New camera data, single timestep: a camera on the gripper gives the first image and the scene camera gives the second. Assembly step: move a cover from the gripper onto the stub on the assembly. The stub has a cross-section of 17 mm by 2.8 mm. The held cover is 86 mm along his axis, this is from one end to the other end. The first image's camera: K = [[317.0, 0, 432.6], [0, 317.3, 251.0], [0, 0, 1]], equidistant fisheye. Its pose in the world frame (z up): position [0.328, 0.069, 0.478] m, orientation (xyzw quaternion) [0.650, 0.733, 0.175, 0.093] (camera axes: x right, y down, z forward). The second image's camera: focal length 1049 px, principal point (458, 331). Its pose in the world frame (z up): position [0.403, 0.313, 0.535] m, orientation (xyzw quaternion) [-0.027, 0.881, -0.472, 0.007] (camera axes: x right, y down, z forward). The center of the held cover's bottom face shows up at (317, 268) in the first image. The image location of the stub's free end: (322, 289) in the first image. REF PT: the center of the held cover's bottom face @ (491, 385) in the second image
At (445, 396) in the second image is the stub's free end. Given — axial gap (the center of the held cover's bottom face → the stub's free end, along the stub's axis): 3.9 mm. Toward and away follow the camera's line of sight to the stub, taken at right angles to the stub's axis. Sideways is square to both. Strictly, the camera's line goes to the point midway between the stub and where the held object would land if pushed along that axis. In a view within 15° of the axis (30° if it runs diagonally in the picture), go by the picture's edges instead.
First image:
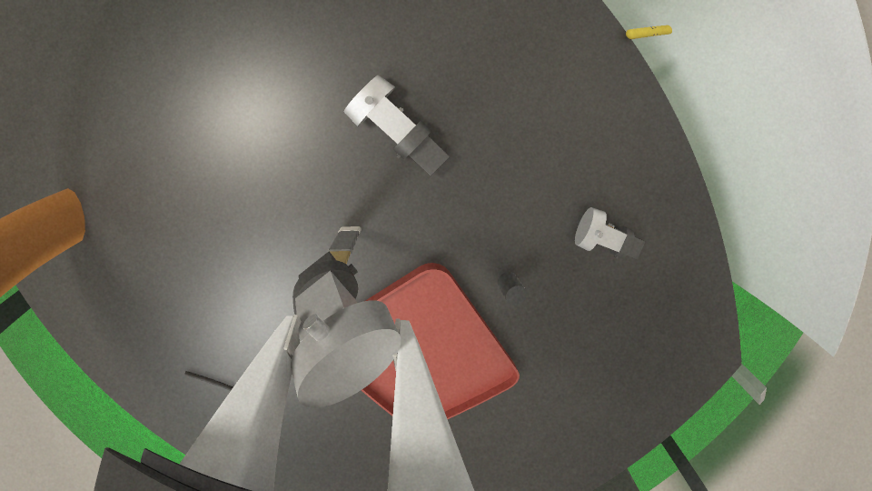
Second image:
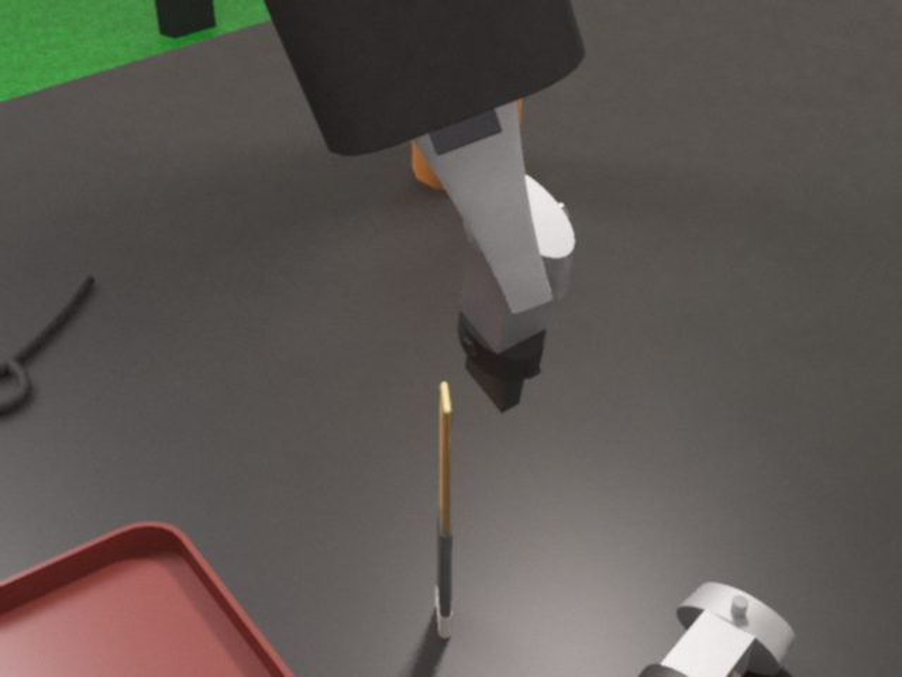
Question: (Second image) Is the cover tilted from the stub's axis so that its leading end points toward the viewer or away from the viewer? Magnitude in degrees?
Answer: away, 19°
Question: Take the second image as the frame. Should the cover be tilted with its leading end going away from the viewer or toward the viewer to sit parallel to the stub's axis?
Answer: toward
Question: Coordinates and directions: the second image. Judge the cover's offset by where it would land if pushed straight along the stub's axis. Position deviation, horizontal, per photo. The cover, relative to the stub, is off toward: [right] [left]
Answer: Right
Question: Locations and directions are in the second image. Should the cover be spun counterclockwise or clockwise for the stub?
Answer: Clockwise
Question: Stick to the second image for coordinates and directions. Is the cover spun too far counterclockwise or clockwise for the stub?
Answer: Counterclockwise
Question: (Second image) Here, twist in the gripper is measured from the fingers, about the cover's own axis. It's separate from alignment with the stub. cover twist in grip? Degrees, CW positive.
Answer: -31°
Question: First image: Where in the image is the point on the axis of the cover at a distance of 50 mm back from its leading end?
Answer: (330, 314)
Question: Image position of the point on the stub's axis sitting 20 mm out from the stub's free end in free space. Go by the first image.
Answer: (314, 308)
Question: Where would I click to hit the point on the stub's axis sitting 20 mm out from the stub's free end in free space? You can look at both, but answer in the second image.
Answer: (446, 347)
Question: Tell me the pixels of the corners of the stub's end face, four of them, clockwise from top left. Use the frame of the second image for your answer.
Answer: (442, 382), (446, 382), (449, 409), (445, 410)
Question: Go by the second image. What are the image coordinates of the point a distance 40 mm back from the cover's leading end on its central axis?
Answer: (503, 312)
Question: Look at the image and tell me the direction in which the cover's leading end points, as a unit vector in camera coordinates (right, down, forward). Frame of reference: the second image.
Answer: [-0.07, 0.60, 0.80]
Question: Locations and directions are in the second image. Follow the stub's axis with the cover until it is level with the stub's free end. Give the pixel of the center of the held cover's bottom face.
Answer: (491, 394)
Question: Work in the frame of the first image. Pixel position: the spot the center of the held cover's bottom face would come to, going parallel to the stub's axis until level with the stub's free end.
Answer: (319, 265)
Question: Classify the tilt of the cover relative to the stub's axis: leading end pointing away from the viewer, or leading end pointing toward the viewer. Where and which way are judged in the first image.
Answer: away
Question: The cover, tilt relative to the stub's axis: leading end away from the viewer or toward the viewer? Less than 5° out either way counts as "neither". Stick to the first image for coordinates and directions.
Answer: away
